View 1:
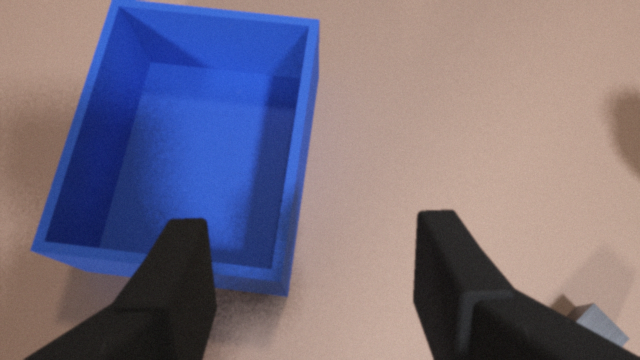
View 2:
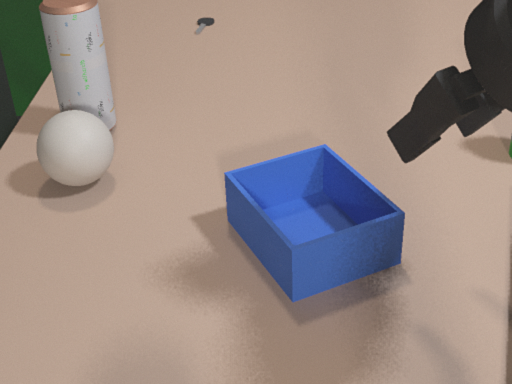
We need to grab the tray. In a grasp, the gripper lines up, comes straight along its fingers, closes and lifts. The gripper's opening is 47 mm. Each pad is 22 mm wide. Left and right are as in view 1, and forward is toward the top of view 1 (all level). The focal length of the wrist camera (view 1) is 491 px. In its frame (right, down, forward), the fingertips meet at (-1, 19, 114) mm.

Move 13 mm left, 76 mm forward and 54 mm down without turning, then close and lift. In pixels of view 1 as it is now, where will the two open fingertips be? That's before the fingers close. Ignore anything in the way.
(221, 93) and (342, 90)

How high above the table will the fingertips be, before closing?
56 mm

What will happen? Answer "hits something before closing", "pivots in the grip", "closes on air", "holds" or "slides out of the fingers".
closes on air

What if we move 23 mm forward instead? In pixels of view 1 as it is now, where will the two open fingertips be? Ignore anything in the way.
(219, 174) and (408, 168)

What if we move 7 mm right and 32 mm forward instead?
(248, 140) and (432, 134)
